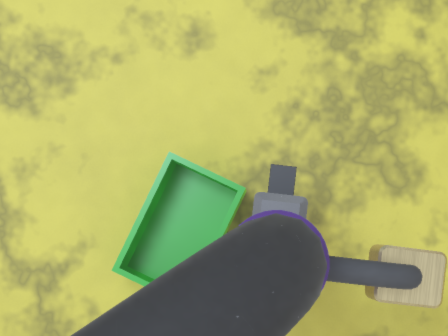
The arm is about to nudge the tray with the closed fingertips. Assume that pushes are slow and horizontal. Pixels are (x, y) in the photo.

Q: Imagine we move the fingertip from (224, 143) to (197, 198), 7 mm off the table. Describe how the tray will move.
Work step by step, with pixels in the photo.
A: In the photo, it goes mostly down.
The center of mass is at (181, 229).
The push's line passes through the center of mass.
Pushing down, through the center of mass, slides it with almost no turn.
Answer: It slides along with almost no turn.
